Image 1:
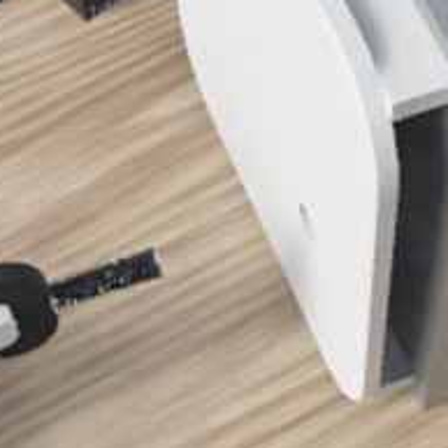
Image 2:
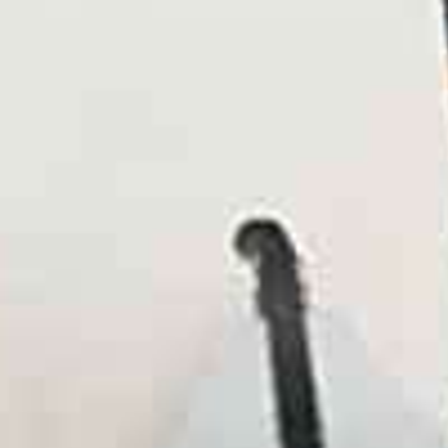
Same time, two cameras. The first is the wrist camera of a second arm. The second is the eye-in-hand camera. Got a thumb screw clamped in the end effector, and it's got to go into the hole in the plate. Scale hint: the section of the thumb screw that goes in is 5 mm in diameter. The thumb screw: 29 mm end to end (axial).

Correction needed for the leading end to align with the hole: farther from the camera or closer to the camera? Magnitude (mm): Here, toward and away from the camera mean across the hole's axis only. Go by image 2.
farther, 5 mm

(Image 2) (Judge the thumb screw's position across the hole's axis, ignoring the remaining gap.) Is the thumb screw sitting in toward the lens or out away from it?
in

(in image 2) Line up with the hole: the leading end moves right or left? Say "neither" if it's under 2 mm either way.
neither

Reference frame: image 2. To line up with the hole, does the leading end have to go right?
no

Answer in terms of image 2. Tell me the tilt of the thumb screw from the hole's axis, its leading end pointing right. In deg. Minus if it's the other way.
0

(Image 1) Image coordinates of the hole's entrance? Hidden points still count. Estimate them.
[306, 222]

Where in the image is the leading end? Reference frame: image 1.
[158, 261]

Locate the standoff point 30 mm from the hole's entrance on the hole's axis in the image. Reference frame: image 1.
[111, 289]

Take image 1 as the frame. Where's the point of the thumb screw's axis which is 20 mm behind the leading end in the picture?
[20, 308]

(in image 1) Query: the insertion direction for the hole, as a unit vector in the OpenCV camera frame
[0.93, -0.35, 0.14]

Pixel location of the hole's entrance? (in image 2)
[261, 244]

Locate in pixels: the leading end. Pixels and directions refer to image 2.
[279, 271]

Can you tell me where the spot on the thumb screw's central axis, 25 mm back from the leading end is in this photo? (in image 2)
[293, 382]

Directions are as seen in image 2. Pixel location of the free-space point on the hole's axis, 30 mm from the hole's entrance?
[275, 354]

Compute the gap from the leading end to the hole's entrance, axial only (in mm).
23 mm

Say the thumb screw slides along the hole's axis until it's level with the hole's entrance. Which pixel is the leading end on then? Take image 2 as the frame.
[267, 197]

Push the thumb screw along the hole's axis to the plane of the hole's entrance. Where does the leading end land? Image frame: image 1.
[309, 210]

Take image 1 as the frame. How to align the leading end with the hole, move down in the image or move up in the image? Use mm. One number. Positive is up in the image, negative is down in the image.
-2

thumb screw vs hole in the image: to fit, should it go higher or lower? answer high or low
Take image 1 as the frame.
low
